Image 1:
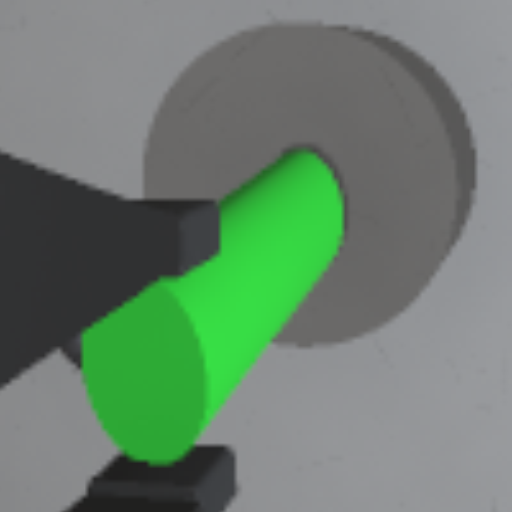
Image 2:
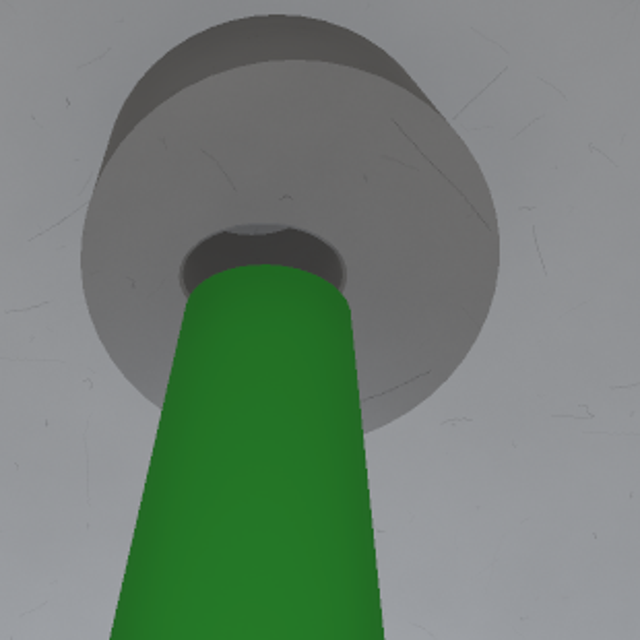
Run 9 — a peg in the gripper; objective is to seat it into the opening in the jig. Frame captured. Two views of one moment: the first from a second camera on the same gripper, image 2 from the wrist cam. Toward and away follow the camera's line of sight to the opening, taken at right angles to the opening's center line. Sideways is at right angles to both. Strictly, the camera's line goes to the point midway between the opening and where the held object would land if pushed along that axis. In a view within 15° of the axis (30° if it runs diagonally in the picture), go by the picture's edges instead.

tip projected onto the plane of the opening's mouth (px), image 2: [264, 287]
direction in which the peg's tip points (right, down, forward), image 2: [0.08, -0.30, 0.95]
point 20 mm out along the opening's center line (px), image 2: [268, 320]
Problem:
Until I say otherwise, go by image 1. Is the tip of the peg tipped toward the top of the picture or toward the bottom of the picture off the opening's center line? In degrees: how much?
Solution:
5° up
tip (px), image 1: [301, 213]
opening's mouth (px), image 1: [304, 208]
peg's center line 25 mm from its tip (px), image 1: [277, 238]
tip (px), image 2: [267, 314]
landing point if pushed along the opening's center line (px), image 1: [313, 207]
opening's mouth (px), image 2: [262, 276]
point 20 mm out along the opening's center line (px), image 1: [284, 219]
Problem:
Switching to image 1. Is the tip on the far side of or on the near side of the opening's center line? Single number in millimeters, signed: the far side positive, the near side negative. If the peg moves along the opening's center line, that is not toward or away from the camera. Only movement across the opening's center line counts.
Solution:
-2.3
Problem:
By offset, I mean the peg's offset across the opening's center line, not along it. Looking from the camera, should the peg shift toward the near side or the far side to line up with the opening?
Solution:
Far side
